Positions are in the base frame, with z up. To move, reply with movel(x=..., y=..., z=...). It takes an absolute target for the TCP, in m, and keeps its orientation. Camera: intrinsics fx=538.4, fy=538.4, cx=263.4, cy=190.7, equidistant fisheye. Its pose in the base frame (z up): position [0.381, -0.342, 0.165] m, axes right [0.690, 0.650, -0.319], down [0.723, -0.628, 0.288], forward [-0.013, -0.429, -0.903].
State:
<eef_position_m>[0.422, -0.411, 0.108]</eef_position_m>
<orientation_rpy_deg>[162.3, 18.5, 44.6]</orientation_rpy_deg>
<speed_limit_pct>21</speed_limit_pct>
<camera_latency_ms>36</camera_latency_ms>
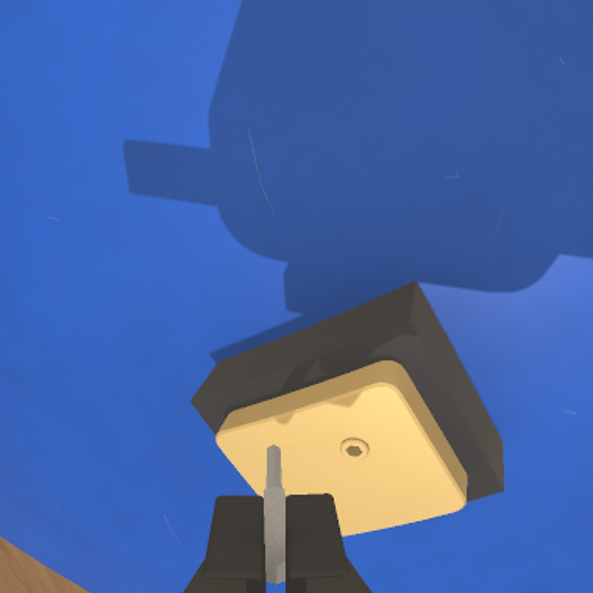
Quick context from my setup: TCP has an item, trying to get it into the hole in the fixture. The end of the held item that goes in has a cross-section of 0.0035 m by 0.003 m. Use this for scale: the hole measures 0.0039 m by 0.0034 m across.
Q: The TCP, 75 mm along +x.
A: movel(x=0.497, y=-0.411, z=0.108)
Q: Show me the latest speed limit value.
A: 21%
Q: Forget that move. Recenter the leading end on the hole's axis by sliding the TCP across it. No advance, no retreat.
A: movel(x=0.436, y=-0.402, z=0.108)
